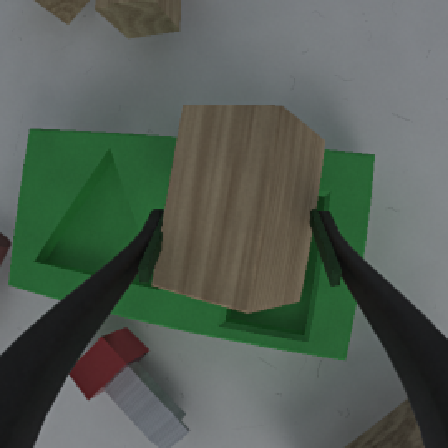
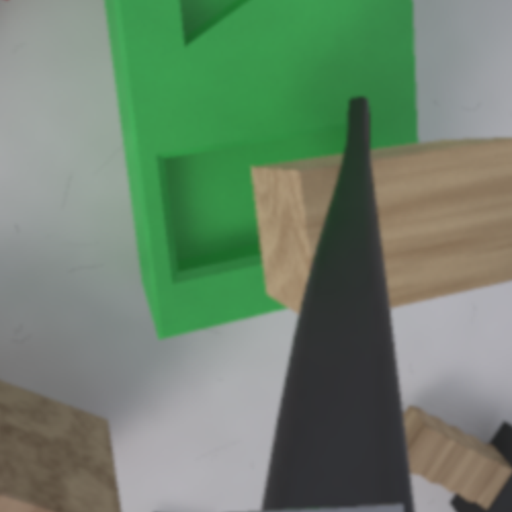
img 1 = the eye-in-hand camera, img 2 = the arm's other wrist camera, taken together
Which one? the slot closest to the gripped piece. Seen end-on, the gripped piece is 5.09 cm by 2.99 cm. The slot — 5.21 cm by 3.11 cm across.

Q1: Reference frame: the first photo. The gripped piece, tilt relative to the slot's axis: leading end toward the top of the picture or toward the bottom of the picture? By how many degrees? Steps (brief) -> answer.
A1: Leading end at [271, 214]
30 mm back along its center line: [227, 204]
If it were straight, that would be at [256, 209]
The difference has a component of 6.4 px toward the top of the picture
At about 3.77 px/mm, that's 6.4 / 3.77 = 1.7 mm
Its back end leans asin(1.7 / 30) = 3° that way, so its leading end points toward the bottom of the picture
So: Down, 3 deg
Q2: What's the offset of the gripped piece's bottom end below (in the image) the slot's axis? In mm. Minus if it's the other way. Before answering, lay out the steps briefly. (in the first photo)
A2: Leading end at [271, 214], slot at [274, 261]
Gap along the axis ≈ 20.4 mm
Pushed straight in, it lands at [279, 217]
Its miss has a component of 44.0 px toward the top of the picture
Scale that way ≈ 2.71 px/mm
Offset = 44.0 / 2.71 = 16.2 mm
So: -16.2
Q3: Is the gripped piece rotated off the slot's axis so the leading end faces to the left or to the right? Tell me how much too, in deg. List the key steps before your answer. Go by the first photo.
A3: Leading end at [271, 214]
30 mm back along its center line: [227, 204]
If it were straight, that would be at [256, 209]
The difference has a component of 29.1 px to the left
At about 3.69 px/mm, that's 29.1 / 3.69 = 7.9 mm
Its back end leans asin(7.9 / 30) = 15° that way, so its leading end points to the right
So: Right, 15 deg
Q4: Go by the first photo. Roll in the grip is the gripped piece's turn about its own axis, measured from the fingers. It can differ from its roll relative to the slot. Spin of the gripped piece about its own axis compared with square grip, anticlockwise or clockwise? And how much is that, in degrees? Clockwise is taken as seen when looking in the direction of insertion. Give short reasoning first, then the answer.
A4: Across its leading end, its midline runs from [258, 290] to [283, 140]
Square in the fingers, that would run from [270, 291] to [271, 140]
So it's rolled about 10° clockwise
So: Clockwise, 10 deg
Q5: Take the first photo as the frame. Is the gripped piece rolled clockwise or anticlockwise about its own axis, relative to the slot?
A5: Clockwise
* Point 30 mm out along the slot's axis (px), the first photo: [261, 266]
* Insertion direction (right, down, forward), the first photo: [0.35, 0.09, 0.93]
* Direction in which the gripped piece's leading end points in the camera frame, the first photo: [0.59, 0.14, 0.80]
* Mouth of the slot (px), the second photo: [272, 199]
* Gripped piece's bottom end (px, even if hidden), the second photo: [358, 212]
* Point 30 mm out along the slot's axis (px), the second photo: [307, 241]
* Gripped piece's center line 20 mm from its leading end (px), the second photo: [390, 218]
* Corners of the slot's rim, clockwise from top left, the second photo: [165, 160], [361, 128], [367, 234], [179, 275]
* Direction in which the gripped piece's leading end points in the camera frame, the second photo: [-0.37, 0.06, 0.93]
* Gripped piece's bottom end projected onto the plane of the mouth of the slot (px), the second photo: [330, 187]
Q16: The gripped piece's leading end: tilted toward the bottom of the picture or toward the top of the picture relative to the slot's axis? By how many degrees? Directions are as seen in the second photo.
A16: Down, 16 deg
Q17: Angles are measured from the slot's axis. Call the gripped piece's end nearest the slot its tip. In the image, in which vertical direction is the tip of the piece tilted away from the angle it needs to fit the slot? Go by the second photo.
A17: Down
